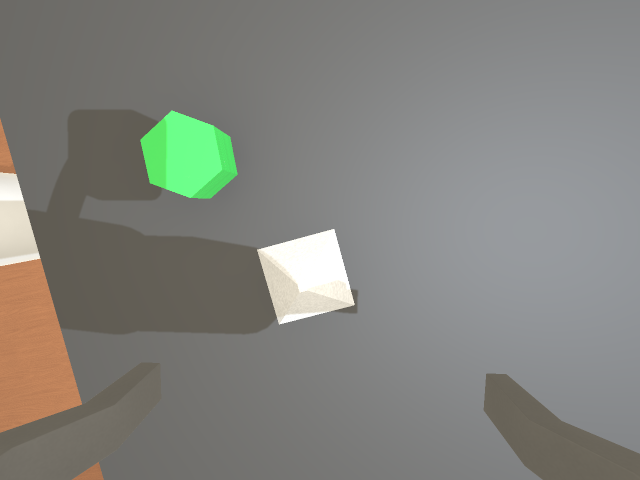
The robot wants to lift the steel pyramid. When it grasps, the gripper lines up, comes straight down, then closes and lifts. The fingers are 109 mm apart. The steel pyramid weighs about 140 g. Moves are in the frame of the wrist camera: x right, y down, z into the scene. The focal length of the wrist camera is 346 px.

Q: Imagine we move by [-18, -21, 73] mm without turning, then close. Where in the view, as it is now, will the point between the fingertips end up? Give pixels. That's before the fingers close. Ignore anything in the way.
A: [287, 292]

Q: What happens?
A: It slips out of the fingers as they lift.

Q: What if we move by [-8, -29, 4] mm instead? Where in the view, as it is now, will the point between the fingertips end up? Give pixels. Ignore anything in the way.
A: [297, 297]

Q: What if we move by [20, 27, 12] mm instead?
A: [373, 444]

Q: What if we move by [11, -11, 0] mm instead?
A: [353, 353]

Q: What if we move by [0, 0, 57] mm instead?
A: [320, 338]

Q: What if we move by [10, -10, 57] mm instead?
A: [341, 319]

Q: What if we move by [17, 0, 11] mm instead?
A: [367, 373]

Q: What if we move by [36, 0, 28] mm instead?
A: [406, 358]
